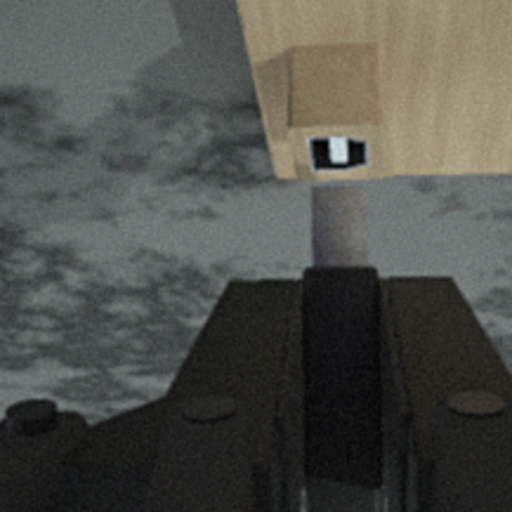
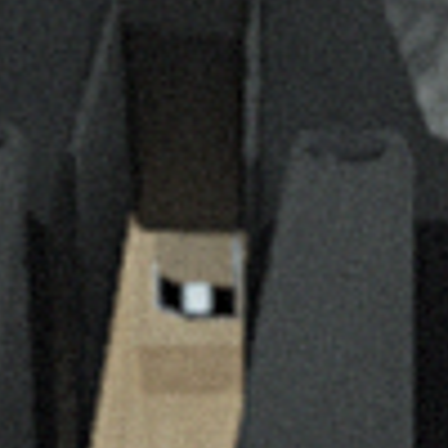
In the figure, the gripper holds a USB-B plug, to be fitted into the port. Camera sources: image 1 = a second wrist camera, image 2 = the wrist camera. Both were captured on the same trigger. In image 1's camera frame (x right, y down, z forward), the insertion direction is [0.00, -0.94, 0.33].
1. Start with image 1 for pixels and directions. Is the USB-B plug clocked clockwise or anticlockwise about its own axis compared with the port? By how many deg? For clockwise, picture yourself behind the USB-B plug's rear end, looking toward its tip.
3° clockwise
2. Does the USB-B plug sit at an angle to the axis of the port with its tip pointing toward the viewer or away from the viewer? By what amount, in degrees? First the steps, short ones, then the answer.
If it were straight, the USB-B plug would be seen about 60° from end-on
It's seen about 69° from end-on
Its rear end leans 69 - 60 = 9° away from the viewer, so its tip points toward the viewer
Answer: 9° toward
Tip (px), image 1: (338, 195)
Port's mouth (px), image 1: (338, 153)
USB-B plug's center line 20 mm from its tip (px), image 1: (341, 336)
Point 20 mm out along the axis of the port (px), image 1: (339, 280)
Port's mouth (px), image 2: (196, 278)
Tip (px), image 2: (196, 250)
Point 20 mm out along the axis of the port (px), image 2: (194, 191)
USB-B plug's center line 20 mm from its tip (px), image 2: (191, 123)
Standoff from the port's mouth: 6.9 mm
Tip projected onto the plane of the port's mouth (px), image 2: (197, 278)
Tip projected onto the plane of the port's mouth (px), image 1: (338, 153)
